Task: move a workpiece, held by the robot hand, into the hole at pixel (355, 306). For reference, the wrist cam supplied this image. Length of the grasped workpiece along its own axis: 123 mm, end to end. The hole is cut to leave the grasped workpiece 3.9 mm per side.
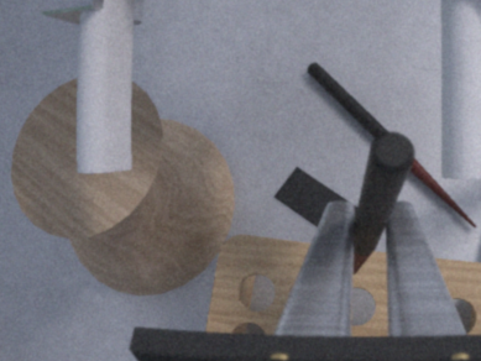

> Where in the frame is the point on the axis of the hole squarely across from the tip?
x=355, y=302
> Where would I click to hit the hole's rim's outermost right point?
x=375, y=306
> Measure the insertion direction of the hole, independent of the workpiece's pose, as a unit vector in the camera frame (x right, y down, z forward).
[0.00, 0.35, 0.94]
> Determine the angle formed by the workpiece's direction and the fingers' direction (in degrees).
65 degrees
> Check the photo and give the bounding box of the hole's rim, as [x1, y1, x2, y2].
[336, 286, 375, 325]
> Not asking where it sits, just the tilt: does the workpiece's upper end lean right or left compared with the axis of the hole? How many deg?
Right, 4 degrees
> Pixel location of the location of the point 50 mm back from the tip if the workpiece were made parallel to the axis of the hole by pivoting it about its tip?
x=349, y=245
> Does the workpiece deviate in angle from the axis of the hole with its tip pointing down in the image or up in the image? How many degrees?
0 degrees
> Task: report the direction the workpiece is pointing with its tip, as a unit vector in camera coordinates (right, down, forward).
[-0.08, 0.35, 0.93]
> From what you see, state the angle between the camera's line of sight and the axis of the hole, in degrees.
6 degrees
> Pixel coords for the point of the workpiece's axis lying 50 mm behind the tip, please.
x=363, y=244
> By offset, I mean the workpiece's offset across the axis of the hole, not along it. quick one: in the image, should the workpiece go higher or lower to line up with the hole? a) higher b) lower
b
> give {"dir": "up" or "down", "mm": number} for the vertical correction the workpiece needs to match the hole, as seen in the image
{"dir": "down", "mm": 11.3}
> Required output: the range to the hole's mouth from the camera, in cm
22.4 cm
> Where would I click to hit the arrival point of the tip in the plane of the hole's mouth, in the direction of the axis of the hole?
x=354, y=277
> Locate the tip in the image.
x=354, y=272
